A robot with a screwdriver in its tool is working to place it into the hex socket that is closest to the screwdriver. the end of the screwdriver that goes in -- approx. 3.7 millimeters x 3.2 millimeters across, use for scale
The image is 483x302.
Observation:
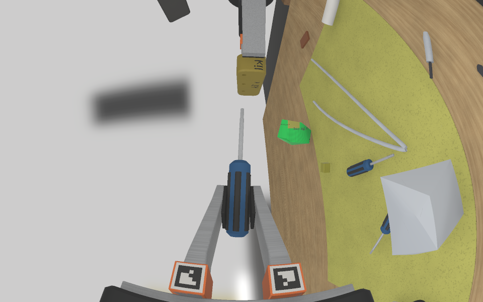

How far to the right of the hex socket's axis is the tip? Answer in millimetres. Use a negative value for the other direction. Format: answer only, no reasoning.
-1
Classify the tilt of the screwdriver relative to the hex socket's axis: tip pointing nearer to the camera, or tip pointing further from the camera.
Further
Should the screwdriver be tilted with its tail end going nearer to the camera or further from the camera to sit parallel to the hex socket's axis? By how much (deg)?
Further, 19°
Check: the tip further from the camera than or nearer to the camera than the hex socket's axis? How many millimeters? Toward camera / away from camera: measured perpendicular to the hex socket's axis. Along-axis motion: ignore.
Hard to tell from this view: somewhere between 7 mm nearer and 5 mm further. A closer look or another angle would help.
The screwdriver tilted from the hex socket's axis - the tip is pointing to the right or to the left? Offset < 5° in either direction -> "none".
none
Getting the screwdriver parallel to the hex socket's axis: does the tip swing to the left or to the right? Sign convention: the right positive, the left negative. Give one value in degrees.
-1
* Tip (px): (242, 109)
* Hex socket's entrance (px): (243, 84)
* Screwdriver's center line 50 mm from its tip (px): (240, 163)
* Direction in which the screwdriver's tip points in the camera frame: [0.04, -0.95, 0.31]
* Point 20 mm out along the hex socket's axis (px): (243, 103)
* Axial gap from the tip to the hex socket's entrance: 26 mm
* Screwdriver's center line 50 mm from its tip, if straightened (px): (241, 164)
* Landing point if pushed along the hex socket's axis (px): (242, 82)
